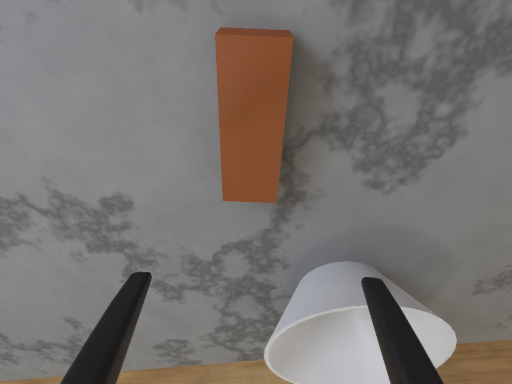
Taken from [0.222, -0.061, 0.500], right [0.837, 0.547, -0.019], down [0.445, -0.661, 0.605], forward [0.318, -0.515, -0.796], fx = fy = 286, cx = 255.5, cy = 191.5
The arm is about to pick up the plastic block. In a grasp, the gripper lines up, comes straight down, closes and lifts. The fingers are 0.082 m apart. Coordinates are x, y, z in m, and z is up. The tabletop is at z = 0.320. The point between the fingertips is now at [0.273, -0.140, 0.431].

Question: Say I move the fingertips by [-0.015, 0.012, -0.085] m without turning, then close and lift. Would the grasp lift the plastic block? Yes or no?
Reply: No
